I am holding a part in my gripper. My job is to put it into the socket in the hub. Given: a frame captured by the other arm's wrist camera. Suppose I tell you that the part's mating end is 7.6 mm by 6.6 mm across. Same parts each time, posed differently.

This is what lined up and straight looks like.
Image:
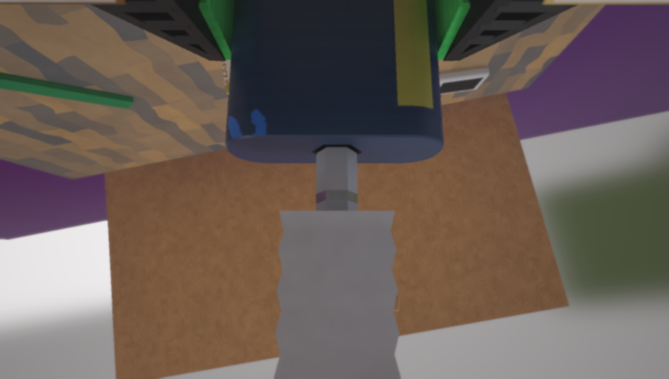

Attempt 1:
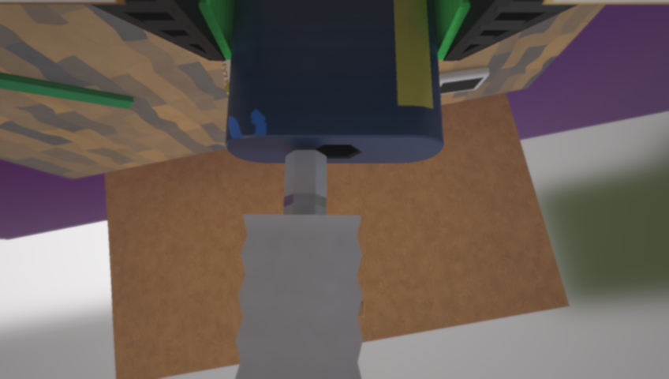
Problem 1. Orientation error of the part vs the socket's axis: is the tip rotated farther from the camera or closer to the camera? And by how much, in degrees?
0 deg
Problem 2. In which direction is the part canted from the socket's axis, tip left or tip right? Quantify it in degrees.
0 deg
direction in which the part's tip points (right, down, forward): [0.01, -0.97, 0.22]
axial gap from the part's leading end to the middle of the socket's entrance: 1.0 mm

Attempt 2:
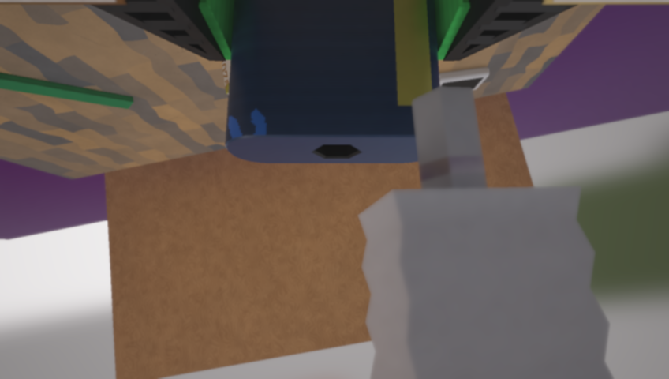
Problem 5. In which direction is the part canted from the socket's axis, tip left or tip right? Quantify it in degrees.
left, 3 deg
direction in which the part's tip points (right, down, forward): [-0.06, -0.97, 0.22]
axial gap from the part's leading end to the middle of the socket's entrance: 2.5 mm

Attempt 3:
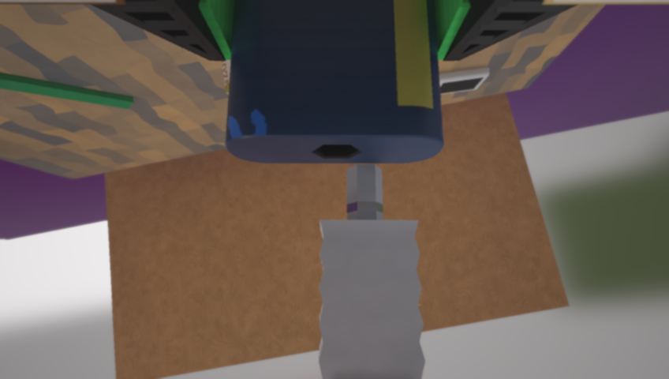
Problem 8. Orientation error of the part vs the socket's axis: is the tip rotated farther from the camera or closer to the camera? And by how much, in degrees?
0 deg
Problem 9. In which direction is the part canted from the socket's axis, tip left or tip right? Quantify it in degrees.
0 deg
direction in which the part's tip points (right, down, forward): [0.00, -0.98, 0.22]
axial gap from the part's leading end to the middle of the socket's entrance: 0.1 mm

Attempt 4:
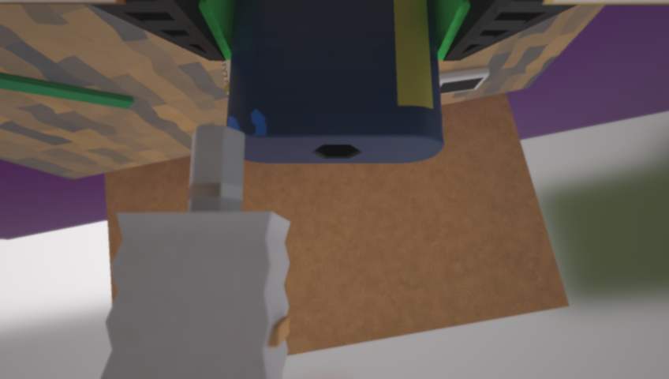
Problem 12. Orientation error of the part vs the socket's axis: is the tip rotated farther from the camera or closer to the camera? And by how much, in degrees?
closer, 2 deg
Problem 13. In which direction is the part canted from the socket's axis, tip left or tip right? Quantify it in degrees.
left, 1 deg
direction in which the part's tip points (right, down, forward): [0.00, -0.98, 0.18]
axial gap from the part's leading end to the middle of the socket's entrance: 2.7 mm

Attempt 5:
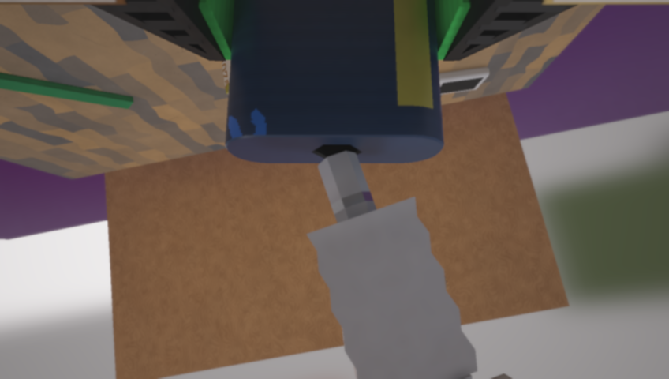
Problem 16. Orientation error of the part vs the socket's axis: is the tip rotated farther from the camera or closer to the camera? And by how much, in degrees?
closer, 1 deg
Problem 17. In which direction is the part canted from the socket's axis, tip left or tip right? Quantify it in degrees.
left, 19 deg
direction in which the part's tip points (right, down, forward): [-0.33, -0.93, 0.19]
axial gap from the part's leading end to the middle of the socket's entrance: 1.3 mm

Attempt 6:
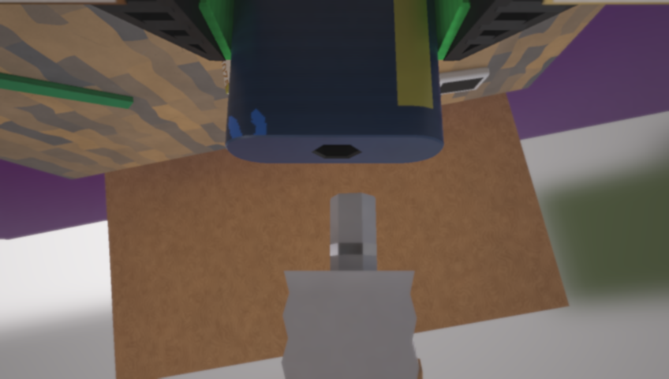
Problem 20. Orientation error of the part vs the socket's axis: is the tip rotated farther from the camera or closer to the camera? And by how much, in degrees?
0 deg
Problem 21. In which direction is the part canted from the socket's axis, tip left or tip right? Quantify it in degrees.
0 deg
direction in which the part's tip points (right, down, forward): [0.00, -0.98, 0.22]
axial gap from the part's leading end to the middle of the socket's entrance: 9.7 mm

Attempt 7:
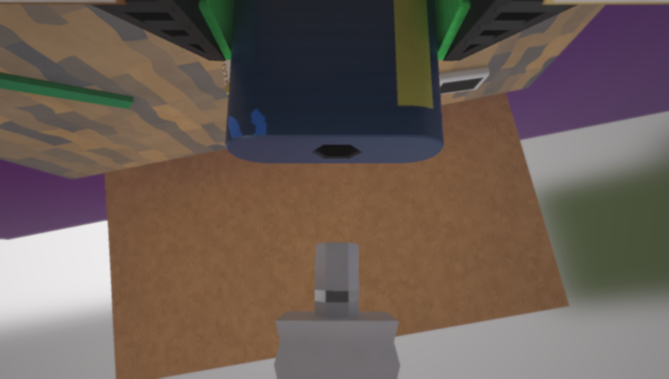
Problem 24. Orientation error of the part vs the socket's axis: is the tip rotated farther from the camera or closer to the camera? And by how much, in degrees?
0 deg
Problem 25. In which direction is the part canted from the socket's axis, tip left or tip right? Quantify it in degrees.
0 deg
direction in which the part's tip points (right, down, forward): [0.00, -0.98, 0.21]
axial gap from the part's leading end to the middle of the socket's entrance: 17.0 mm
